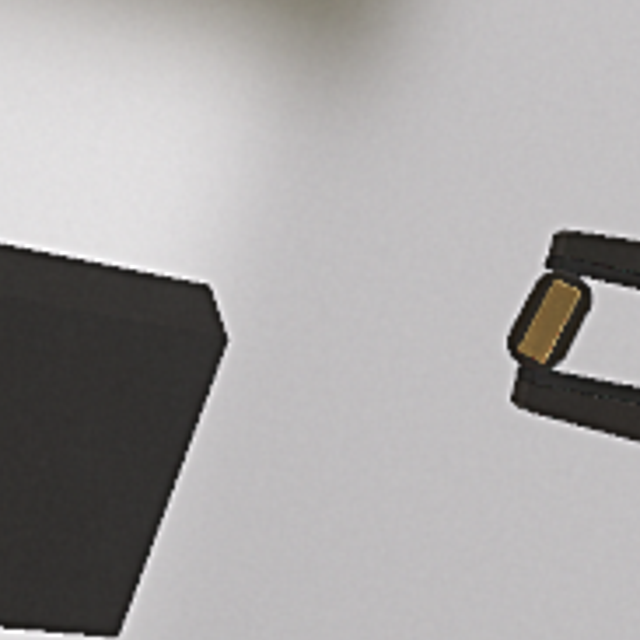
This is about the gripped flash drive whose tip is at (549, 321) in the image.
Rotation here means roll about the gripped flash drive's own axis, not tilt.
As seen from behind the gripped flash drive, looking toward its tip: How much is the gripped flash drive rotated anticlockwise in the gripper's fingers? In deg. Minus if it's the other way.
14

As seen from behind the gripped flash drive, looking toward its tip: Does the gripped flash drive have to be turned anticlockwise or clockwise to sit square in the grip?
Clockwise
